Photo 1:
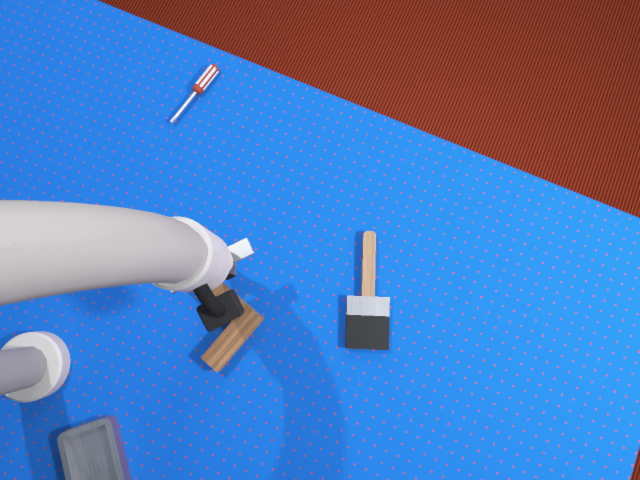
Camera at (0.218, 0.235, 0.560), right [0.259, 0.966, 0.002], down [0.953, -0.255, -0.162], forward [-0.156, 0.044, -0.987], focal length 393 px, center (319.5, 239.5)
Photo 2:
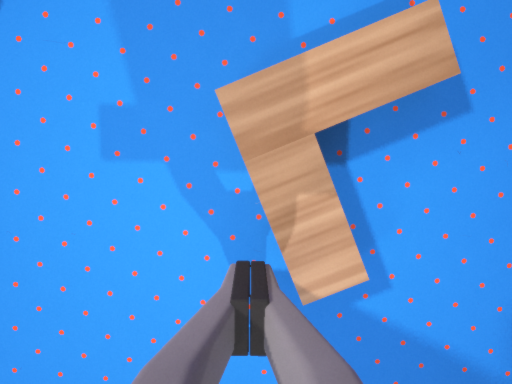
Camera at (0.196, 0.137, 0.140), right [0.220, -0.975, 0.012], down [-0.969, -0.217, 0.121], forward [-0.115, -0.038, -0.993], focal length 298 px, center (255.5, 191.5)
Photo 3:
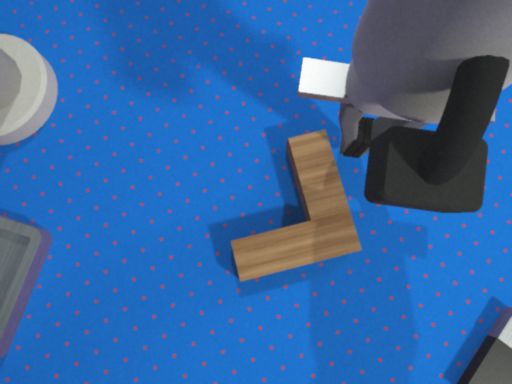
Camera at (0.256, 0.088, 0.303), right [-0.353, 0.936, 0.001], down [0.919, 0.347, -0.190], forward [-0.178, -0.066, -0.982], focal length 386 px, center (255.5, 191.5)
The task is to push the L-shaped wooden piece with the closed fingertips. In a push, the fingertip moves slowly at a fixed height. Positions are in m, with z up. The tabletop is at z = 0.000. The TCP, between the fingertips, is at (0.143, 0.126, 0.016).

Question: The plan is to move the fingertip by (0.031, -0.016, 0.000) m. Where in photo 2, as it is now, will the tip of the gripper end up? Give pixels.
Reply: (302, 219)

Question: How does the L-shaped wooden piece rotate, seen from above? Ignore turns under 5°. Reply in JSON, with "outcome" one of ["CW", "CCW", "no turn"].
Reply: {"outcome": "CCW"}
